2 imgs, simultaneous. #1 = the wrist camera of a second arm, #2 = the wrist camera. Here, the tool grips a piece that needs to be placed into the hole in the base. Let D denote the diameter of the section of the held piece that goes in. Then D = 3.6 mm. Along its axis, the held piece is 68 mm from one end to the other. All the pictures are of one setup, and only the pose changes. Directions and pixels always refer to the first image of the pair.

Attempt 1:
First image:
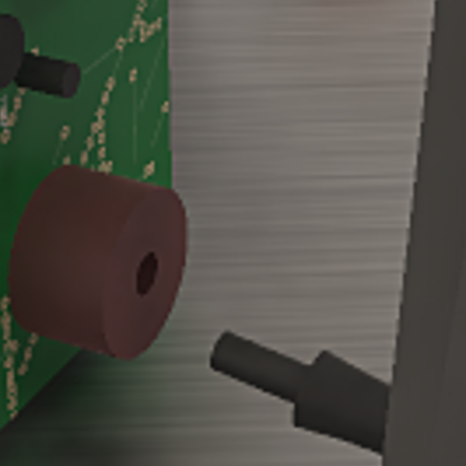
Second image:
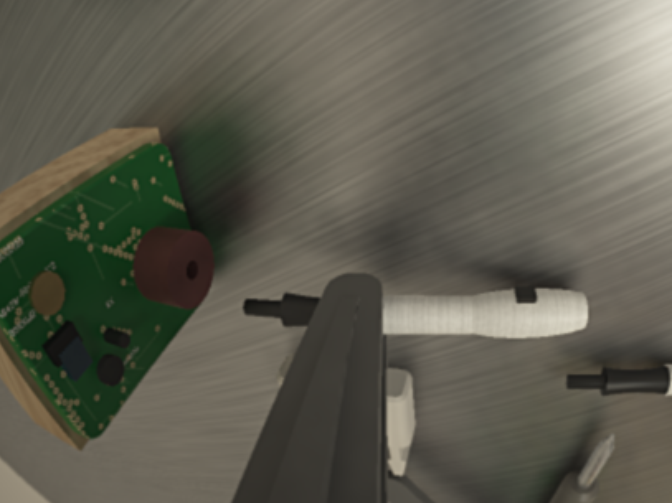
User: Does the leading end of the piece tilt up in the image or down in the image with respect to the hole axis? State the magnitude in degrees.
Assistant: 7 degrees up

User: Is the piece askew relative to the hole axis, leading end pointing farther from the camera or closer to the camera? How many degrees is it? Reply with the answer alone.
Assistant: 4 degrees closer

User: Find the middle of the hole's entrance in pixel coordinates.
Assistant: (146, 274)

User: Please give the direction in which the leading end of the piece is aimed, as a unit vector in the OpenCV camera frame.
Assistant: [-0.88, -0.36, 0.31]

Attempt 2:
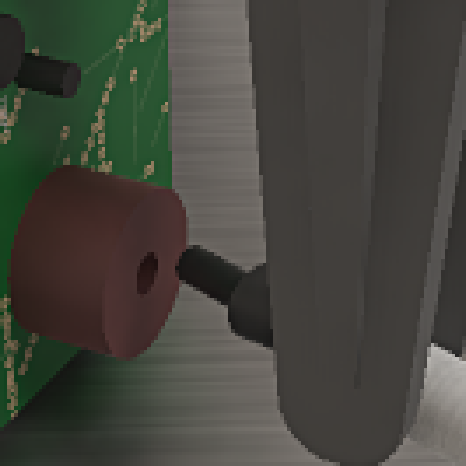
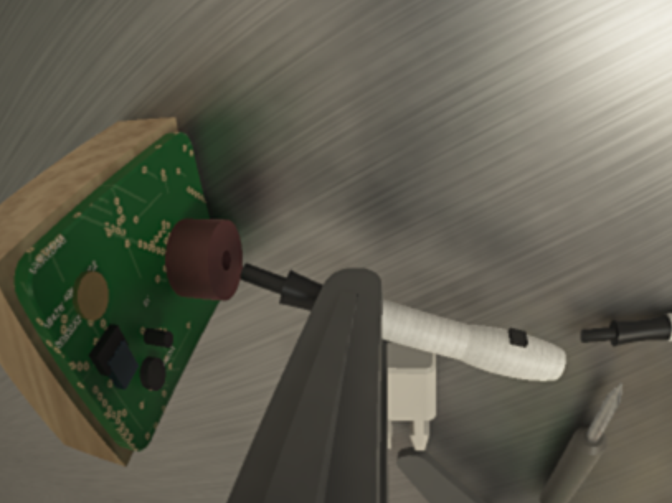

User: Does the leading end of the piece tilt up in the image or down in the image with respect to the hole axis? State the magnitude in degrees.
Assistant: 11 degrees up

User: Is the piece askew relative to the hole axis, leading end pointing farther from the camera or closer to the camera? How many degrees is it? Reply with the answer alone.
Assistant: 18 degrees farther

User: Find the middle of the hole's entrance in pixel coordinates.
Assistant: (146, 274)

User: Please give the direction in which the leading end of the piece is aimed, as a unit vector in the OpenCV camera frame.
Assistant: [-0.67, -0.38, 0.64]

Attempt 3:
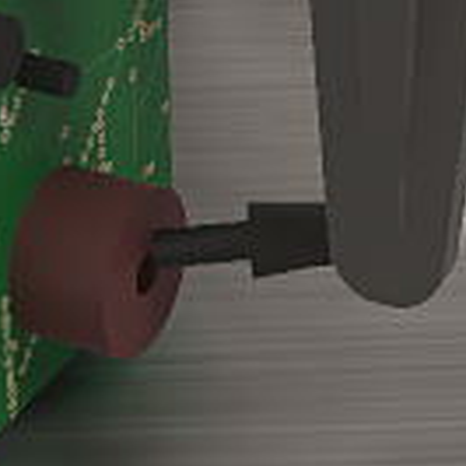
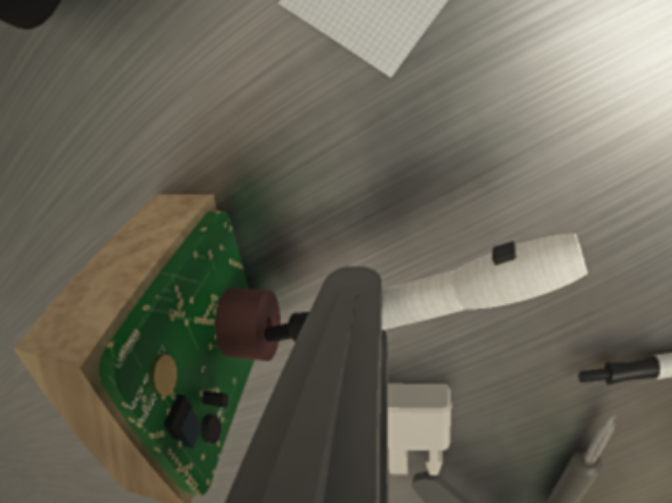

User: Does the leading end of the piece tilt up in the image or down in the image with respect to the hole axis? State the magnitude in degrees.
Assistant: 20 degrees down

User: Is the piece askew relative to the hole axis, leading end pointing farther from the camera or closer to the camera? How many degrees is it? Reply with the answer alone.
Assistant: 16 degrees closer

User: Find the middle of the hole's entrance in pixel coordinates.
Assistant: (146, 274)

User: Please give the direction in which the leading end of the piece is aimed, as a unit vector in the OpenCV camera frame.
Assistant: [-0.99, 0.09, 0.10]

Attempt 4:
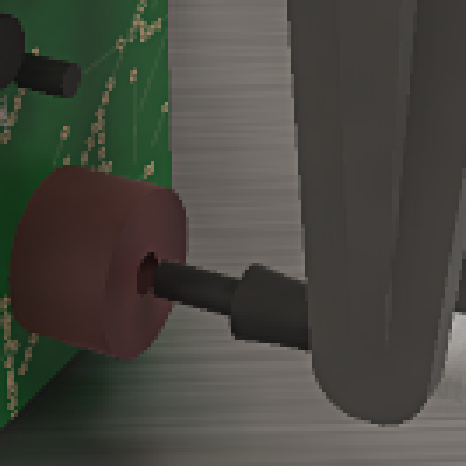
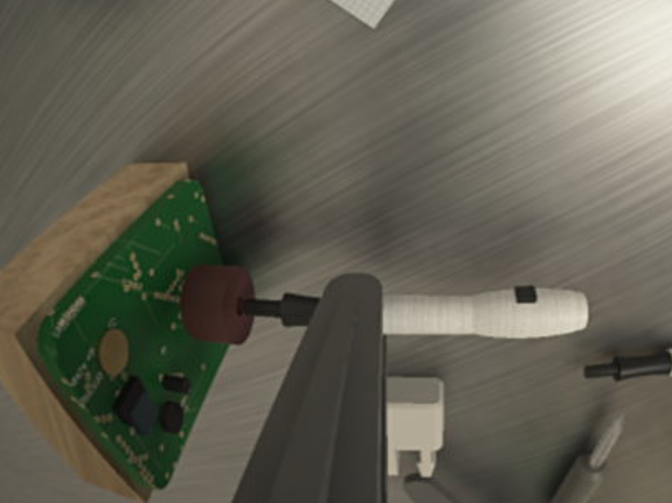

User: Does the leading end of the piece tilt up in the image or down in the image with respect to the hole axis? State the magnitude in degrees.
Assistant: 0 degrees

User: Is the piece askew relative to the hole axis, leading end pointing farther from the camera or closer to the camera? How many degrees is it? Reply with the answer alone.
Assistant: 0 degrees

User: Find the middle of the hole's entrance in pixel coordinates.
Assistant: (146, 274)

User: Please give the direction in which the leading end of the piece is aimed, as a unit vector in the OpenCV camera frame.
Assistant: [-0.89, -0.24, 0.38]

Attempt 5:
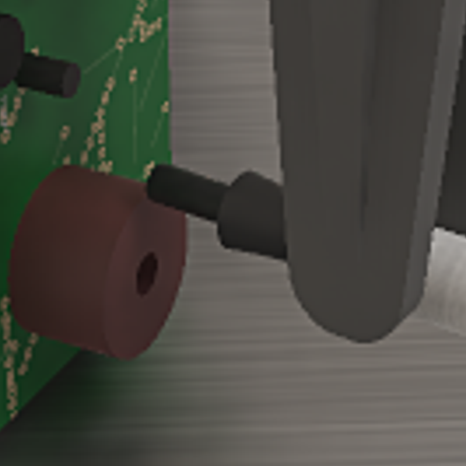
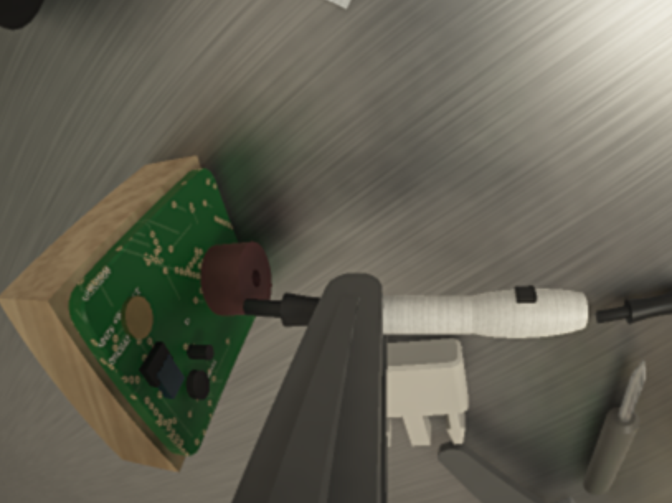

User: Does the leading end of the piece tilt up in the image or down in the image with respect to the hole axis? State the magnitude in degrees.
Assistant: 4 degrees up

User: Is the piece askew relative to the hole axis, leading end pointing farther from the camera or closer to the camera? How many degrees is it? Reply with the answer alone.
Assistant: 6 degrees farther

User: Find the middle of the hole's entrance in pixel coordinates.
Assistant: (146, 274)

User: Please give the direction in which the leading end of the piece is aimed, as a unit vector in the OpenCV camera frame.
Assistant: [-0.83, -0.30, 0.48]

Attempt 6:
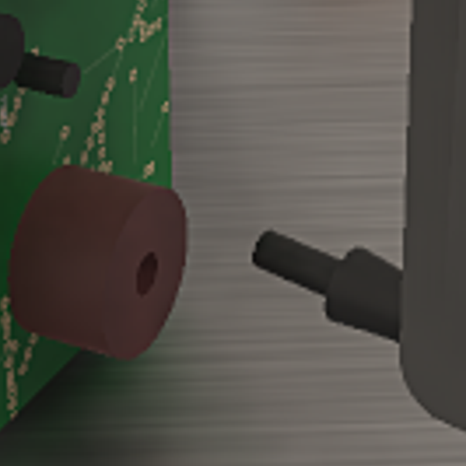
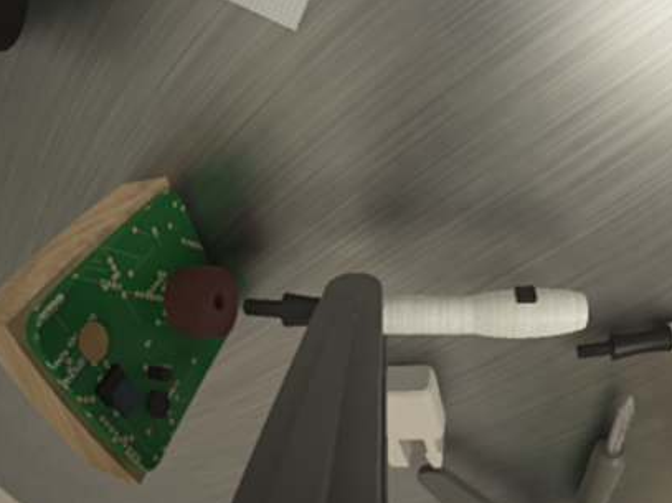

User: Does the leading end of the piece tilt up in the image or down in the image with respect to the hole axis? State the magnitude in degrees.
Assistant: 8 degrees up

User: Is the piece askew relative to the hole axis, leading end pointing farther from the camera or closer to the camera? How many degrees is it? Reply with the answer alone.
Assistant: 5 degrees farther

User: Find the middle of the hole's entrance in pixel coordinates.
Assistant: (146, 274)

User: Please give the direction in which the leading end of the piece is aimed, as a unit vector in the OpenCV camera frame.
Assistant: [-0.81, -0.36, 0.45]
